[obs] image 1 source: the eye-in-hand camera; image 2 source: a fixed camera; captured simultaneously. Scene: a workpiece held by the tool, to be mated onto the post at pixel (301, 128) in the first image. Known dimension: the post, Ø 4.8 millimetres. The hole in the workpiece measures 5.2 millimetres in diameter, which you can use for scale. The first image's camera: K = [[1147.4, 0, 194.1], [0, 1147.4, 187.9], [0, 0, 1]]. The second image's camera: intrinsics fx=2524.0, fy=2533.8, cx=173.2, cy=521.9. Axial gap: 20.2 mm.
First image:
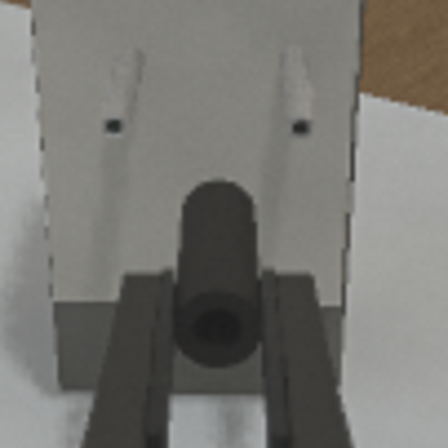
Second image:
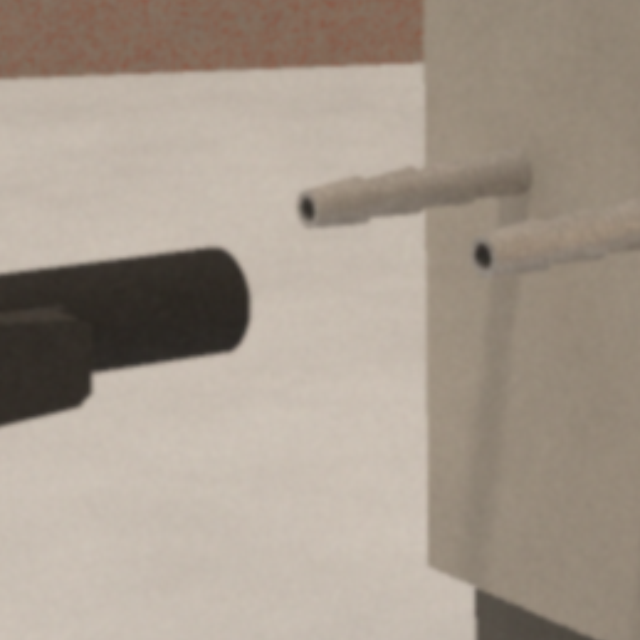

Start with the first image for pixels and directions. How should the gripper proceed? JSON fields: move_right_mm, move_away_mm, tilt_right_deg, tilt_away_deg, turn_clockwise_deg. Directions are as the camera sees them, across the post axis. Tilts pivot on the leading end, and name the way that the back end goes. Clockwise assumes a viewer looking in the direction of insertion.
{"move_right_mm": 11.4, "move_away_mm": -2.0, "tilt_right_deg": -1, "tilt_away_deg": 3, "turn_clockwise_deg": 0}
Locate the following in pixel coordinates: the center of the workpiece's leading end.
(218,212)
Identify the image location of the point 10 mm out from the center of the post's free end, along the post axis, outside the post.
(304,159)
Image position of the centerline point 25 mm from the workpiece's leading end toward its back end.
(218,314)
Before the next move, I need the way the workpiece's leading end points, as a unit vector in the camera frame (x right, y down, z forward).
[0.02, -0.41, 0.91]
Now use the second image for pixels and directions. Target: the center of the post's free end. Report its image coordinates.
(482,256)
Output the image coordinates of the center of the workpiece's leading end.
(222,299)
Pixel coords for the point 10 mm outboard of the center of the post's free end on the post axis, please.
(392,275)
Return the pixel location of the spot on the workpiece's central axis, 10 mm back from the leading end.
(126,313)
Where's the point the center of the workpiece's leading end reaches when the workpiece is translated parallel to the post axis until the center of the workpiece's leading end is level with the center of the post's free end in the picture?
(404,263)
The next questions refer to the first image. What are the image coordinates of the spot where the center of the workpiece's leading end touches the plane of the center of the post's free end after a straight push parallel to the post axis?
(221,143)
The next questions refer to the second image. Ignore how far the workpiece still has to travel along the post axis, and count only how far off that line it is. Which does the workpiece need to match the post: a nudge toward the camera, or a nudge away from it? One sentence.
It needs a nudge toward the camera.
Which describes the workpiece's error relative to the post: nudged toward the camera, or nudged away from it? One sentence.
It's nudged away from the camera.
